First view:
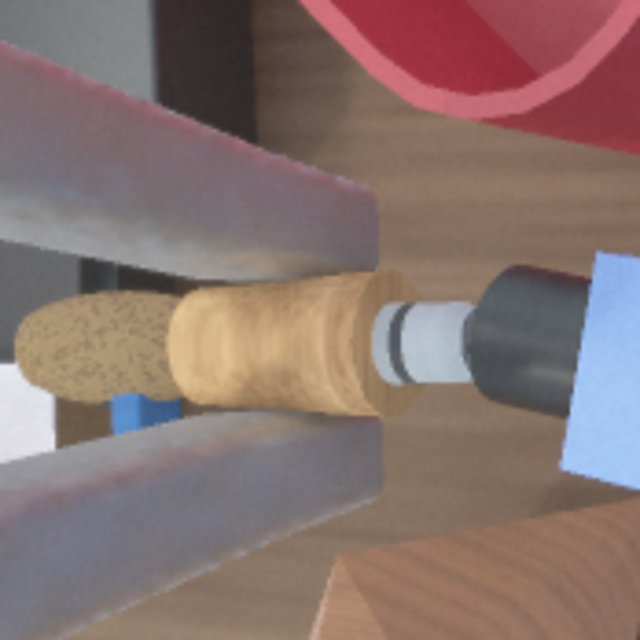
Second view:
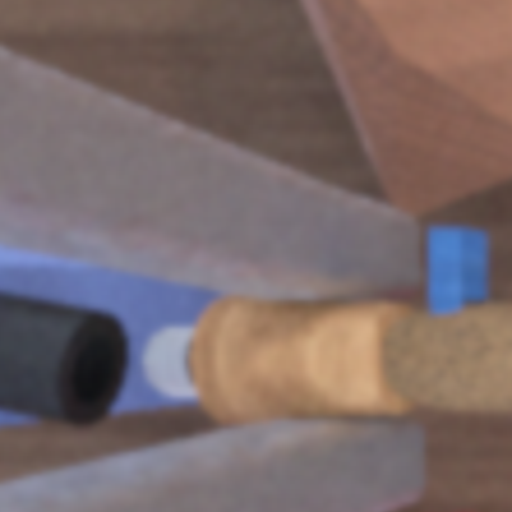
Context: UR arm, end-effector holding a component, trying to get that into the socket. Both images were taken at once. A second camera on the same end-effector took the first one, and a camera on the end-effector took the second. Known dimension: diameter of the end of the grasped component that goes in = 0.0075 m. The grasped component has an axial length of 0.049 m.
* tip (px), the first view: [477, 342]
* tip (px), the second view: [163, 361]
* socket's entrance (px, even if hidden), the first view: [512, 334]
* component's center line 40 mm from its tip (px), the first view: [114, 348]
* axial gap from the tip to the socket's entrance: 6.0 mm
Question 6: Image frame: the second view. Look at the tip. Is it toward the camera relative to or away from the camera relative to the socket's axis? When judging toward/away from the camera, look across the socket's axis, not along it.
away
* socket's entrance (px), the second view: [94, 369]
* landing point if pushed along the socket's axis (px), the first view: [529, 354]
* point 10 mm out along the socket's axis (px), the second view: [180, 386]
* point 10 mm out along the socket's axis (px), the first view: [425, 314]
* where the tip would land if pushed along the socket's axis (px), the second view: [113, 351]
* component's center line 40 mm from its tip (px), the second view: [491, 356]
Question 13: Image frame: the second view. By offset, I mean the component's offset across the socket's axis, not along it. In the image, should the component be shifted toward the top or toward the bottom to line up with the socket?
Toward the bottom
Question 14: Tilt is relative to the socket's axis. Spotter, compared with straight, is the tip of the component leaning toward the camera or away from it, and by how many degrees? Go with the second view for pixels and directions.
Away from the camera, 10.3°
